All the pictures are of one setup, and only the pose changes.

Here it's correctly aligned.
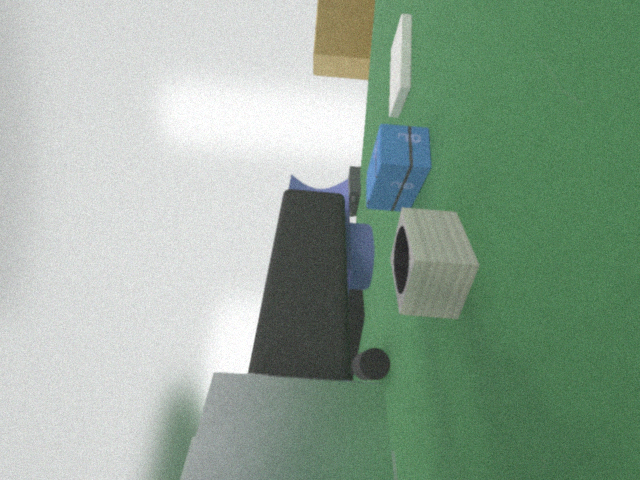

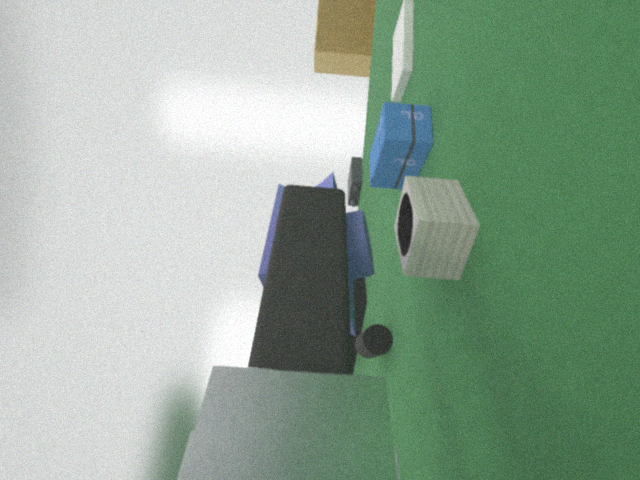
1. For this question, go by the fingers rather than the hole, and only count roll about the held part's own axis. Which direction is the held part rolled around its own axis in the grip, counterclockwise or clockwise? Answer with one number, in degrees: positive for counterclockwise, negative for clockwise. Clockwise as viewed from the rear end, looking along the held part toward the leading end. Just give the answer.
0.0
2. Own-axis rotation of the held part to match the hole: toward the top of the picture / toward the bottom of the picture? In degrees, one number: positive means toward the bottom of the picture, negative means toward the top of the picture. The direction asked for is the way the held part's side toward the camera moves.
0.0
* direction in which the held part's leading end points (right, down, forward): [0.97, -0.19, -0.18]
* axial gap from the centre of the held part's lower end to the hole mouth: 15 mm

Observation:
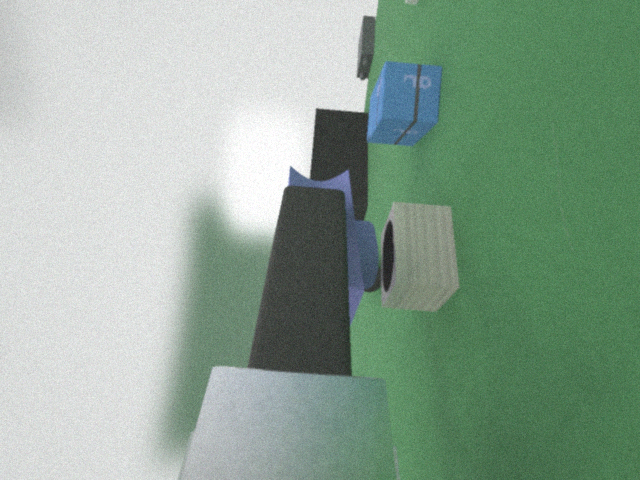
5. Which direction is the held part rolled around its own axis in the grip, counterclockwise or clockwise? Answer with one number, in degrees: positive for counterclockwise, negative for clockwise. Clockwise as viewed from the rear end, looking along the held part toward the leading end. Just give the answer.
-12.0
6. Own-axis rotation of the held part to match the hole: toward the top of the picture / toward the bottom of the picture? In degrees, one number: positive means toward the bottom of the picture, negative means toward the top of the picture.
13.4
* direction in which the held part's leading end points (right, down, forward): [0.99, 0.07, 0.14]
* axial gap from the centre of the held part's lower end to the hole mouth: 7 mm

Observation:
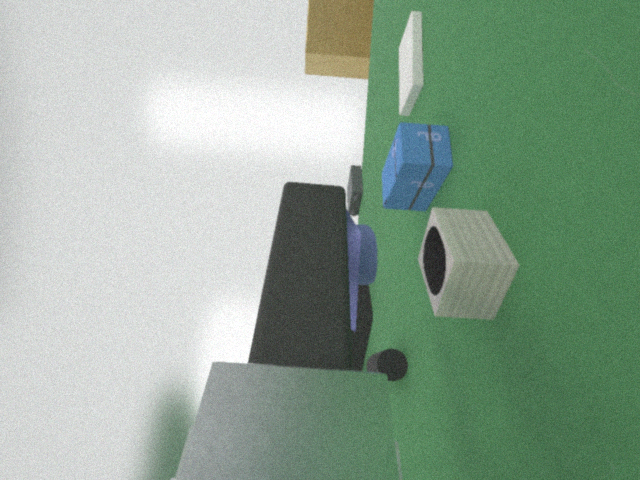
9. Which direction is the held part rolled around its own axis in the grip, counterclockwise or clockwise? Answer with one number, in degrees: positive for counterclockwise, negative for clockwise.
19.2
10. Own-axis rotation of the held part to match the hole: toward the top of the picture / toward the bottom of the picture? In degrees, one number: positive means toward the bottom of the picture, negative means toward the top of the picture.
19.1
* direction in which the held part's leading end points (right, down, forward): [1.00, 0.00, 0.08]
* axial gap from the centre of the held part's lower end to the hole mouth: 23 mm

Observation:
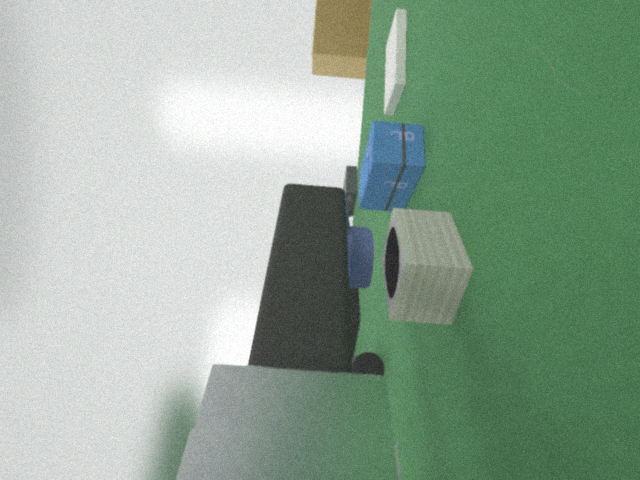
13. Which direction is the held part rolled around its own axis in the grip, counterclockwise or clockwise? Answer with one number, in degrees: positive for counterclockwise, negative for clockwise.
15.6
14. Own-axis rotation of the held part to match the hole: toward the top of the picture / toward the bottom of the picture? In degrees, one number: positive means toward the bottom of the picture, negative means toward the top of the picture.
15.6
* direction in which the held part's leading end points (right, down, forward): [1.00, 0.07, 0.01]
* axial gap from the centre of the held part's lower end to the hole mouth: 7 mm

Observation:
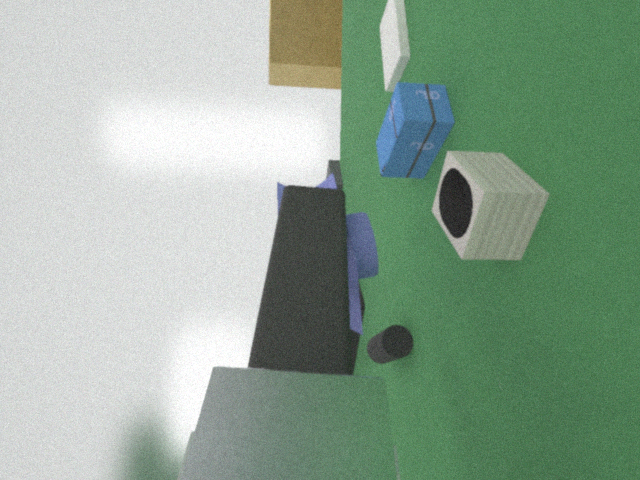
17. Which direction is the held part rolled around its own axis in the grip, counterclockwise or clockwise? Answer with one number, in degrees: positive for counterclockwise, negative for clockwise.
1.3
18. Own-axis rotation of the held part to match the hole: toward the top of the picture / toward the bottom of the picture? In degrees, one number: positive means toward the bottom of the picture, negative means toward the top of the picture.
-1.3
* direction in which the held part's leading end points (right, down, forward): [0.99, -0.15, 0.01]
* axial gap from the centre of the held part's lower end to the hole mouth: 27 mm

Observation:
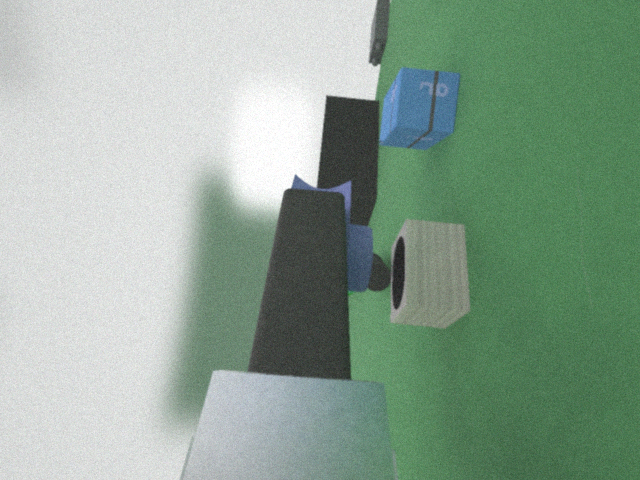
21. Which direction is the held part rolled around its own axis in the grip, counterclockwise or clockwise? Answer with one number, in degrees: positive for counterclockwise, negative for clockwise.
0.0
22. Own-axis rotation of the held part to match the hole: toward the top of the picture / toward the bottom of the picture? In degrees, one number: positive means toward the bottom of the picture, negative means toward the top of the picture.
28.5
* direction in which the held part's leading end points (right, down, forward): [0.99, 0.13, 0.00]
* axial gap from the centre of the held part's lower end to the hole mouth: 12 mm

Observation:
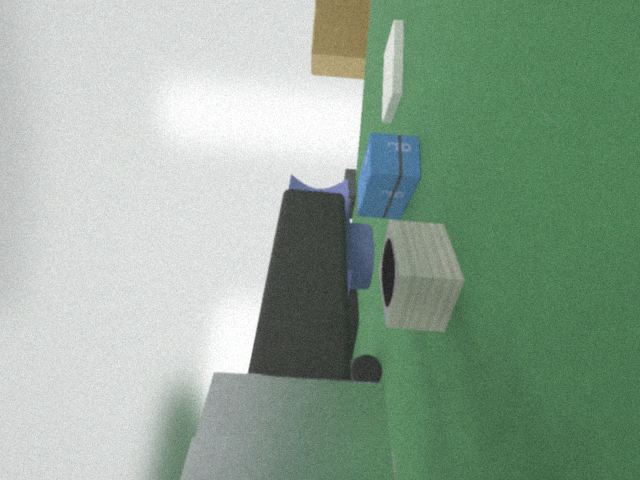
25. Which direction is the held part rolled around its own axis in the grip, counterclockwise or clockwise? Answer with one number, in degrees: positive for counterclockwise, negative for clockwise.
0.0
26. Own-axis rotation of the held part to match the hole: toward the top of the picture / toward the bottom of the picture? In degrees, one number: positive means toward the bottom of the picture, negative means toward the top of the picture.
0.2
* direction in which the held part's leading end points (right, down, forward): [1.00, 0.08, 0.02]
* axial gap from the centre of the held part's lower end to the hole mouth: 7 mm
